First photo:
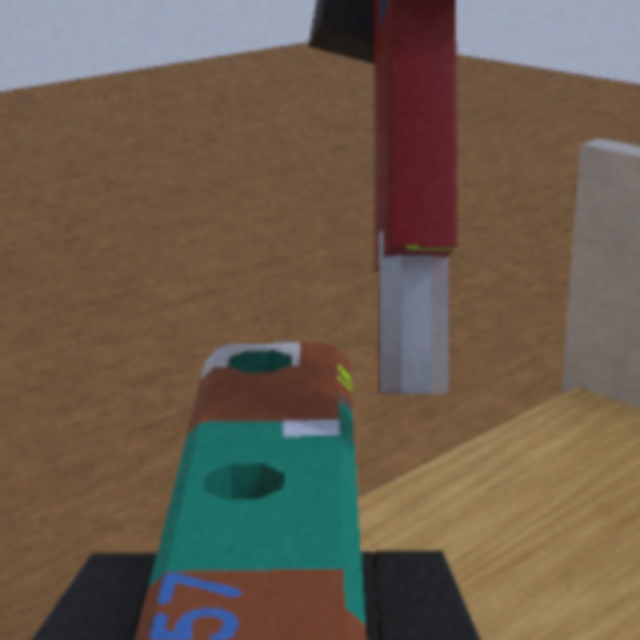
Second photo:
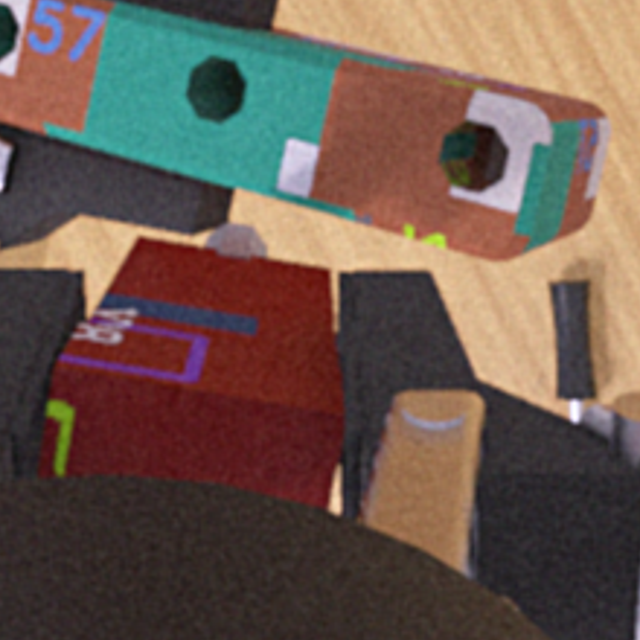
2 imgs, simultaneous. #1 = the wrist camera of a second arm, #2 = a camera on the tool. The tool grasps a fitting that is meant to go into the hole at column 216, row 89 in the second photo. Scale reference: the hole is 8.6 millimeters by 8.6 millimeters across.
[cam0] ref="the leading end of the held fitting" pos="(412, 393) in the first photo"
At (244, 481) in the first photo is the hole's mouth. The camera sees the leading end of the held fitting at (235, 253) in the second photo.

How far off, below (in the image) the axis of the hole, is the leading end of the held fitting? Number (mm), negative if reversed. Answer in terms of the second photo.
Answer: 21.1
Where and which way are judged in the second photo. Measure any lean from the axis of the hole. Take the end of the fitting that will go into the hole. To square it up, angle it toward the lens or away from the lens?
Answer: Toward the lens
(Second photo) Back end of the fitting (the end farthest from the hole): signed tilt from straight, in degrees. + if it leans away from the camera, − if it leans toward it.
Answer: -22°
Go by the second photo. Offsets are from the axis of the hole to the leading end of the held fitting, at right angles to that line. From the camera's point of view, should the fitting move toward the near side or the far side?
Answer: Toward the far side.
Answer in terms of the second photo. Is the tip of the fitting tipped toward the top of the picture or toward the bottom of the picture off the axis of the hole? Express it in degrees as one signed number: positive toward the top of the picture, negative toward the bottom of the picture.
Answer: 9
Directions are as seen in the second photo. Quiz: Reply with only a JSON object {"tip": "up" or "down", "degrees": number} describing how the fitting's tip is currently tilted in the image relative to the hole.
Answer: {"tip": "up", "degrees": 9}
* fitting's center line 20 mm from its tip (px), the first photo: (412, 219)
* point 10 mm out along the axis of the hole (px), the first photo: (240, 394)
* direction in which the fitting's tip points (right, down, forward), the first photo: [0.00, 1.00, -0.05]
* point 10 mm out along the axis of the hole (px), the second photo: (180, 89)
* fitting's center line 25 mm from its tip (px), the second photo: (224, 302)
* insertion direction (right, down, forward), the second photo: [0.37, 0.04, 0.93]
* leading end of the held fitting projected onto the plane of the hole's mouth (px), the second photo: (254, 248)
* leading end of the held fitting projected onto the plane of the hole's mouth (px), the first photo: (412, 439)
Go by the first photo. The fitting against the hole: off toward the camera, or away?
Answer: away
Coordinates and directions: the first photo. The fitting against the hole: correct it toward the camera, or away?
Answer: toward the camera
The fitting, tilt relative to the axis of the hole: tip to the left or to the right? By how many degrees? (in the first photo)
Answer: 1 deg left
